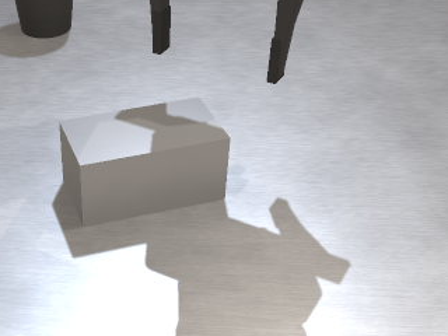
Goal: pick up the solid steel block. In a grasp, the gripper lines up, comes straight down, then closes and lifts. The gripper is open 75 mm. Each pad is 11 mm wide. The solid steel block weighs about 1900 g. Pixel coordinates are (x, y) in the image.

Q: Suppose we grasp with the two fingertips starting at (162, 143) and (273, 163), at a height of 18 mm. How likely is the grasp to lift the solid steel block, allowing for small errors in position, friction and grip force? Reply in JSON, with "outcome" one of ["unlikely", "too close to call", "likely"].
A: {"outcome": "unlikely"}
